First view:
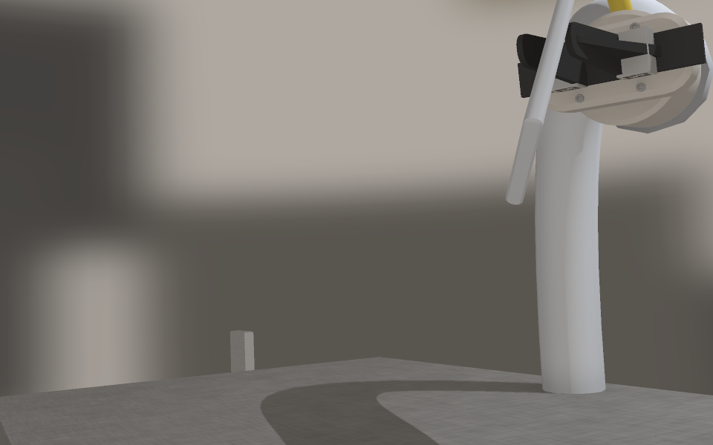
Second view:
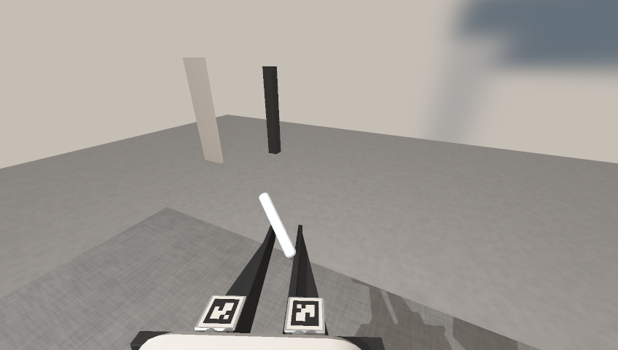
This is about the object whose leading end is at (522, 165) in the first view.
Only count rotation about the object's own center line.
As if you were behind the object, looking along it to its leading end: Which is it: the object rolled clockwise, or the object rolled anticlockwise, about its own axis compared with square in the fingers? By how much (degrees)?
anticlockwise, 29 degrees
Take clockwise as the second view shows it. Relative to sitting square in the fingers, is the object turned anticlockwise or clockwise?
anticlockwise
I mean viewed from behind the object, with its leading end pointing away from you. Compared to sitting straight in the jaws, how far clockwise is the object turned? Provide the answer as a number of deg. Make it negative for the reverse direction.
-29
